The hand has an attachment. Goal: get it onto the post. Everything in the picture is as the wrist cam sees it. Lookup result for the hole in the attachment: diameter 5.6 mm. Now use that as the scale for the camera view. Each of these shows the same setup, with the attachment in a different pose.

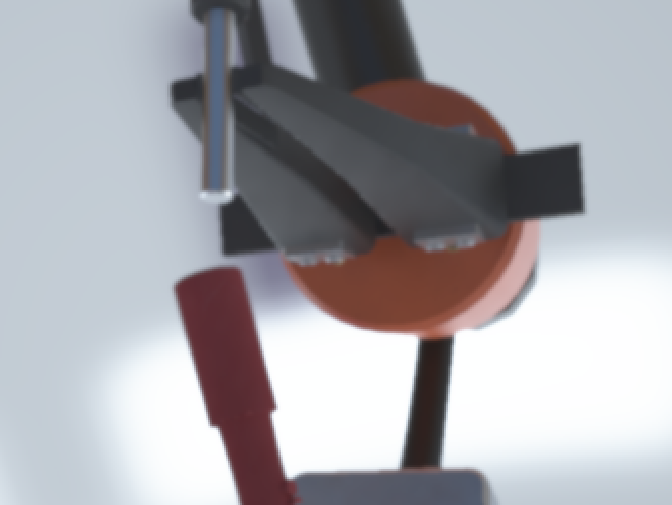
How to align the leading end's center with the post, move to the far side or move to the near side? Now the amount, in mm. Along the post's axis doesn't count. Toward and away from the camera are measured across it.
Near side, 5 mm

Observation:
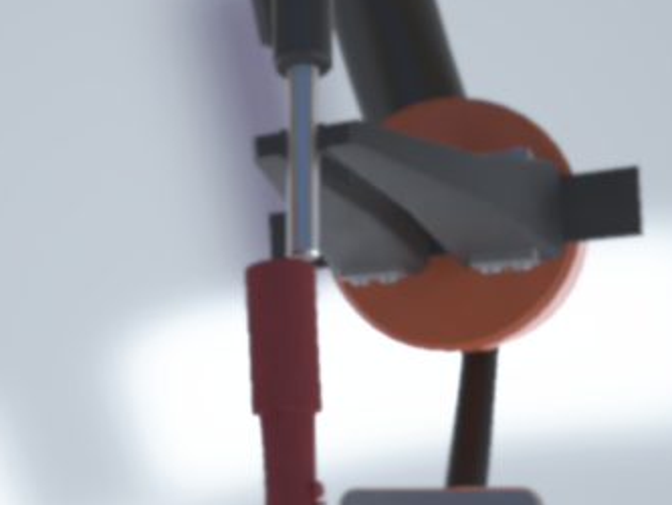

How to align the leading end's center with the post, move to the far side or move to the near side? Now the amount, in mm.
Near side, 1 mm

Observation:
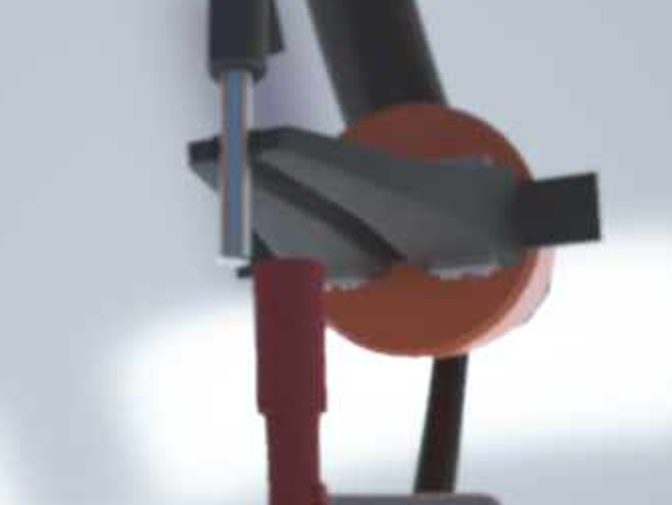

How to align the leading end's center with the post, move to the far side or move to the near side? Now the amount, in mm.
Near side, 1 mm

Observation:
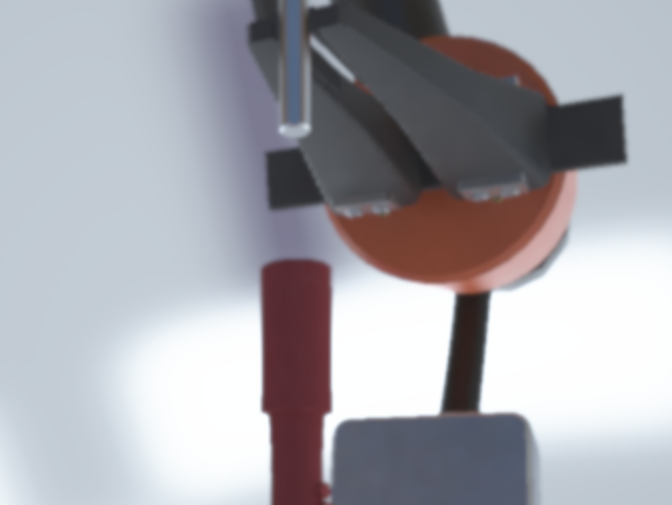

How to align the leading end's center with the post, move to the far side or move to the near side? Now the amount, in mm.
Far side, 2 mm

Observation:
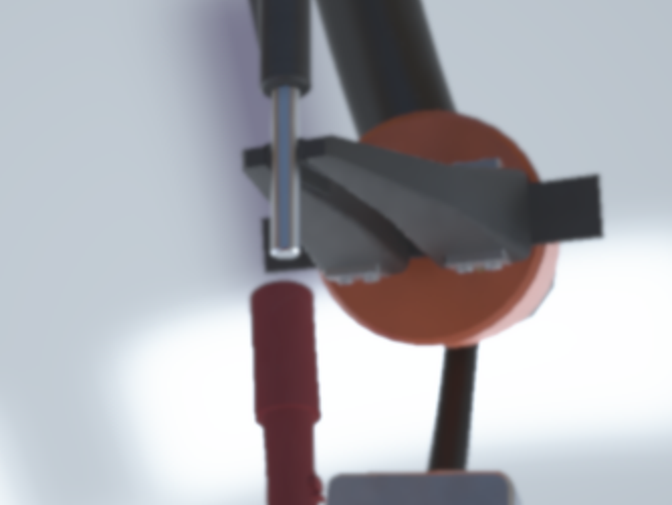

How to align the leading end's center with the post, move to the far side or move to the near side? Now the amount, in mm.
Far side, 4 mm

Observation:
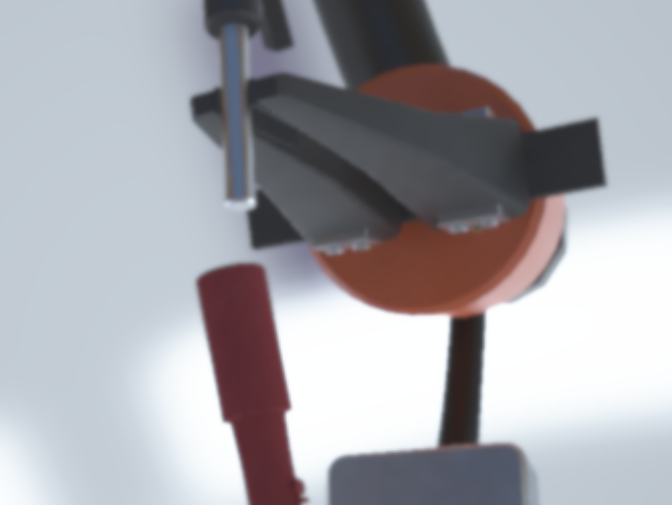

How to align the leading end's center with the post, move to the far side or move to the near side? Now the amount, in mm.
Far side, 2 mm

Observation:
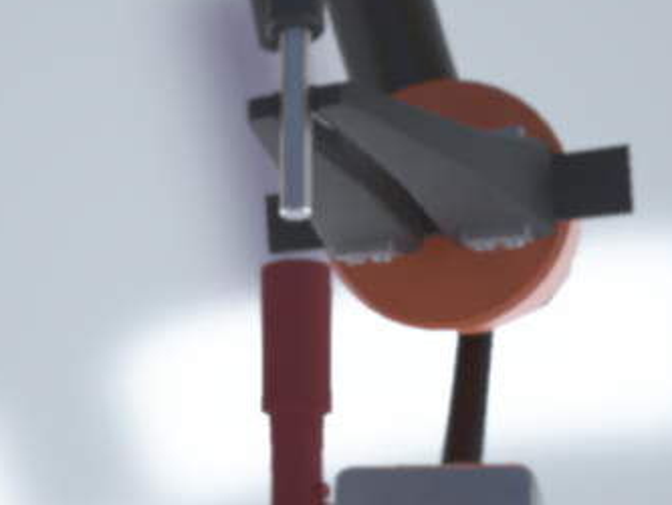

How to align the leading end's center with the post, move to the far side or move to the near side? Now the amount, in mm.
0 mm

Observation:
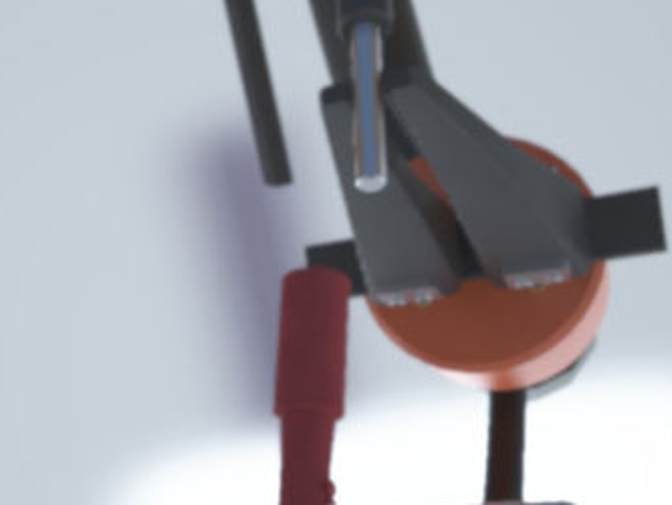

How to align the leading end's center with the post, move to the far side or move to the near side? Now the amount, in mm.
Near side, 2 mm
